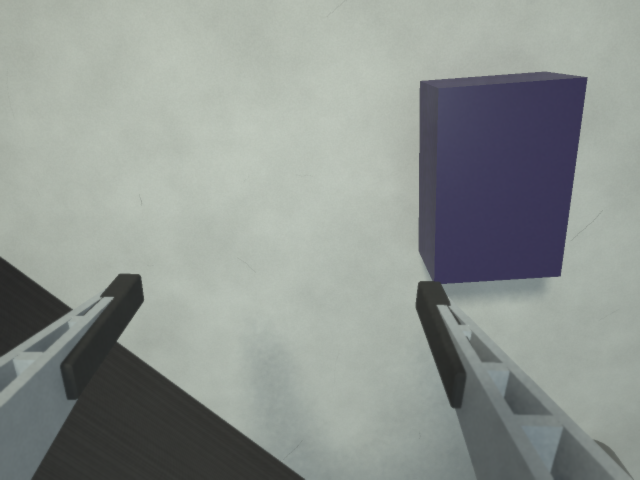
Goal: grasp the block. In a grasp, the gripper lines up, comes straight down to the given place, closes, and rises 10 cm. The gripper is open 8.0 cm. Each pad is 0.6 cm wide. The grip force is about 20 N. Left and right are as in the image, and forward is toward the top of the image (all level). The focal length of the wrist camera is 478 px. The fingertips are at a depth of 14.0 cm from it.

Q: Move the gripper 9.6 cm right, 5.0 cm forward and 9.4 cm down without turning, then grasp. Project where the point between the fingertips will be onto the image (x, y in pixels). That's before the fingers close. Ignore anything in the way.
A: (514, 85)

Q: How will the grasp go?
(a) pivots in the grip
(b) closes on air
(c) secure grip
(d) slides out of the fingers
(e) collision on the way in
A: c
